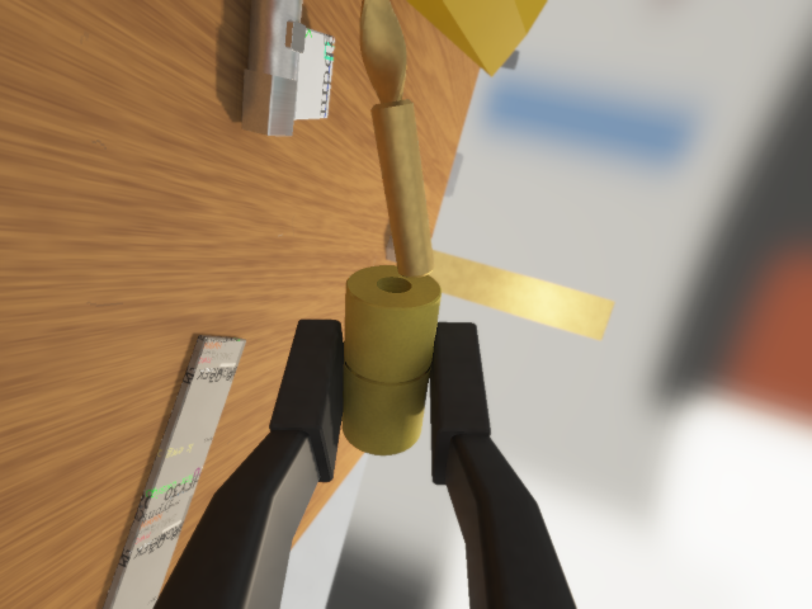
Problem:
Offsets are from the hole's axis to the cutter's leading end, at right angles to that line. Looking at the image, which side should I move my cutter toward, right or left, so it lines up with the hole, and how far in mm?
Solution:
Left, 4.5 mm

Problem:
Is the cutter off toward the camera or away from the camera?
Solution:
toward the camera

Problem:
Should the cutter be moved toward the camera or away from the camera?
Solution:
away from the camera

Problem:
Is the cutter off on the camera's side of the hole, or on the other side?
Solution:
the camera's side

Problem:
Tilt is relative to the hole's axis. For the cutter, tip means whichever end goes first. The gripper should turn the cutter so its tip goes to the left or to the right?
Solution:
So the tip goes to the left.

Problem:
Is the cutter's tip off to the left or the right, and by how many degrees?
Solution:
The right, 14°

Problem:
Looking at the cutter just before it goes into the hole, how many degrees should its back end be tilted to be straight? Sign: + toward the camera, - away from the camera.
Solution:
+3°

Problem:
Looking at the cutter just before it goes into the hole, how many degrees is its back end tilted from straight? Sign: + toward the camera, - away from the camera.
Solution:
-3°
